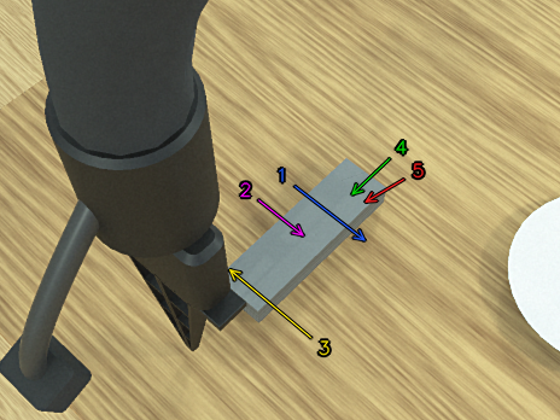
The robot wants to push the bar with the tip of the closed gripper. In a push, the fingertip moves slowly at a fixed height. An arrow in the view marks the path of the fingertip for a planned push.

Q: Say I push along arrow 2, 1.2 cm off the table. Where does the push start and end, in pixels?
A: From (258, 200) to (302, 235)

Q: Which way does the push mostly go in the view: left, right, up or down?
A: right

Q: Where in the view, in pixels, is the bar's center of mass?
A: (304, 238)

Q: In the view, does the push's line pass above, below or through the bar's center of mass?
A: Through it

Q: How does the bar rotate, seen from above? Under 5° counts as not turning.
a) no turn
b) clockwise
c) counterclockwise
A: a
